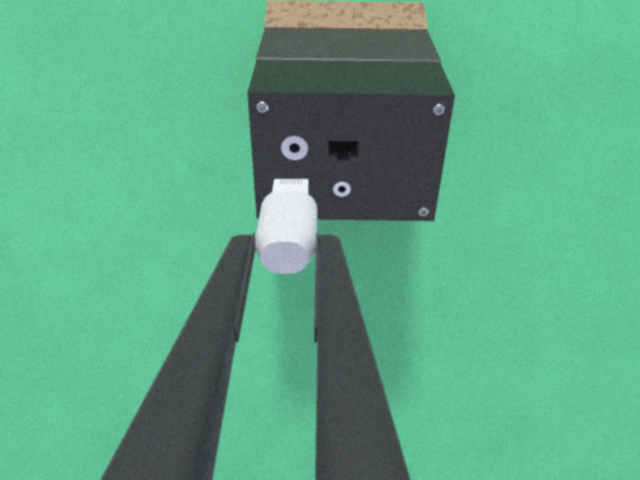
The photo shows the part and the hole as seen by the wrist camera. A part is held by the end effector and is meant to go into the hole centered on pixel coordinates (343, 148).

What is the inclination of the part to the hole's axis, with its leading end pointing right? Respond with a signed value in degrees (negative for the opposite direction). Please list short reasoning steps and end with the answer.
Leading end at (291, 187)
30 mm back along its center line: (286, 233)
If it were straight, that would be at (286, 239)
The difference has a component of 0.4 px right
At about 3.26 px/mm, that's 0.4 / 3.26 = 0.1 mm
Its tail end leans asin(0.1 / 30) = 0° that way
So: 0
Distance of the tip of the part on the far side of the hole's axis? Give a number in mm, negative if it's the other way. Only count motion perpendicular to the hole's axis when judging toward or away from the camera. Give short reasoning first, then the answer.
Leading end at (291, 187), hole at (343, 148)
Gap along the axis ≈ 33.1 mm
Pushed straight in, it lands at (295, 143)
Its miss has a component of 4.1 px toward the camera
Scale that way ≈ 2.25 px/mm
Offset = 4.1 / 2.25 = 1.8 mm
So: -1.8
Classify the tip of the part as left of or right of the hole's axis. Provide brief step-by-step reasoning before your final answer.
Leading end at (291, 187), hole at (343, 148)
Gap along the axis ≈ 33.1 mm
Pushed straight in, it lands at (295, 143)
Its miss has a component of 47.7 px left
Scale that way ≈ 2.5 px/mm
Offset = 47.7 / 2.5 = 19.1 mm
So: Left
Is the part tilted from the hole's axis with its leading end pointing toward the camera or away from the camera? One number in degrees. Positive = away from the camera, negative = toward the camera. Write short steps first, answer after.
If it were straight, the part would be seen about 32° from end-on
It's seen about 28° from end-on
Its tail end leans 32 - 28 = 4° toward the camera, so its leading end points away from the camera
So: 4
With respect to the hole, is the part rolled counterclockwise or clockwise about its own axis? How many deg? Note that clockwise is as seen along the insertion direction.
Counterclockwise, 1°
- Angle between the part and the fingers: 0°
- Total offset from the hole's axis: 19.1 mm
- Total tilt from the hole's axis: 4°
